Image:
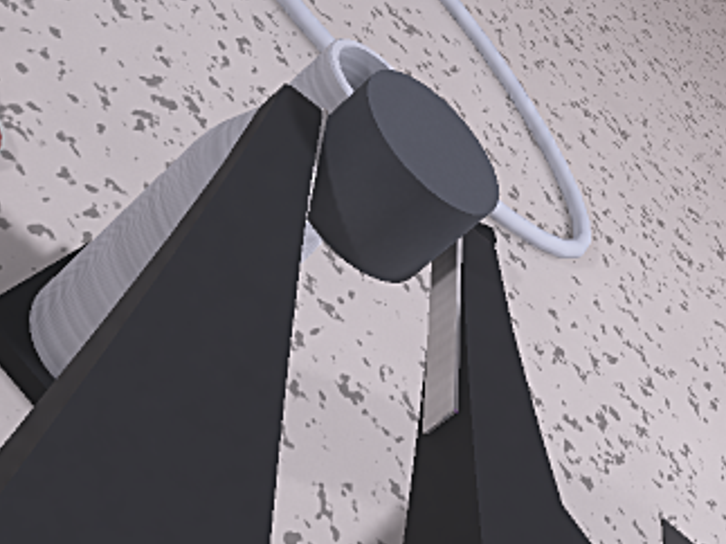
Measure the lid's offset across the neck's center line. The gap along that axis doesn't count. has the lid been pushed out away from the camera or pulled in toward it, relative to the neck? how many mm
pulled in toward the camera, 36.5 mm
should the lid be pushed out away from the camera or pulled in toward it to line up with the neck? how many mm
pushed out away from the camera, 36.5 mm
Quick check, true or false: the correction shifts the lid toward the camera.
False
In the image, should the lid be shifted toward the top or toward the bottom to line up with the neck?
Toward the top
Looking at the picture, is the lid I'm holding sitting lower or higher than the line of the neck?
lower
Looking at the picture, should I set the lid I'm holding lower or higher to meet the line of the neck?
higher
